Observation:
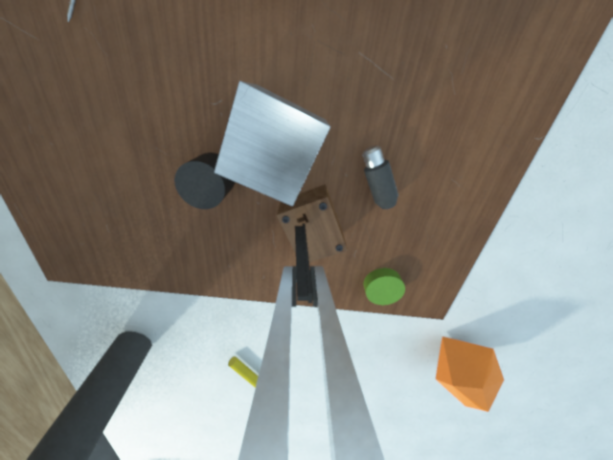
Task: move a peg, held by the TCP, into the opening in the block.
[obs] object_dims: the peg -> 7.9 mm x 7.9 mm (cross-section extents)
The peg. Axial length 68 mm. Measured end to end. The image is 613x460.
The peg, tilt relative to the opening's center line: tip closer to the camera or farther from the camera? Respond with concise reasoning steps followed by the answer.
If it were straight, the peg would be seen about 29° from end-on
It's seen about 33° from end-on
Its tail end leans 33 - 29 = 4° farther from the camera, so its tip points closer to the camera
Answer: closer

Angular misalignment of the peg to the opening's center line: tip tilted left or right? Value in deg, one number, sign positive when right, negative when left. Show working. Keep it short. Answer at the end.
Tip at (299, 227)
50 mm back along its center line: (303, 274)
If it were straight, that would be at (296, 268)
The difference has a component of 7.2 px right
At about 1.71 px/mm, that's 7.2 / 1.71 = 4.2 mm
Its tail end leans asin(4.2 / 50) = 5° that way, so its tip points left
Answer: -5

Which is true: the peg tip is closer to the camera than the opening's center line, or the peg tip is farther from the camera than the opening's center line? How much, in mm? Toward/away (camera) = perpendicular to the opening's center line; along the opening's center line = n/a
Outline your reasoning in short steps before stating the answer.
Tip at (299, 227), opening at (302, 219)
Gap along the axis ≈ 4.2 mm
Pushed straight in, it lands at (300, 224)
Its miss has a component of 5.6 px farther from the camera
Scale that way ≈ 1.15 px/mm
Offset = 5.6 / 1.15 = 4.9 mm
Answer: 4.9 mm farther

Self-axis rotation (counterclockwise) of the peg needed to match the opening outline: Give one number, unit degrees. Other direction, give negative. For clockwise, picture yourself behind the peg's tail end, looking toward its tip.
22

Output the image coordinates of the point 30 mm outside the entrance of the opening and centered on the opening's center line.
(300, 239)

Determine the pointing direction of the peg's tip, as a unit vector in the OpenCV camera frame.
[-0.04, -0.56, 0.83]
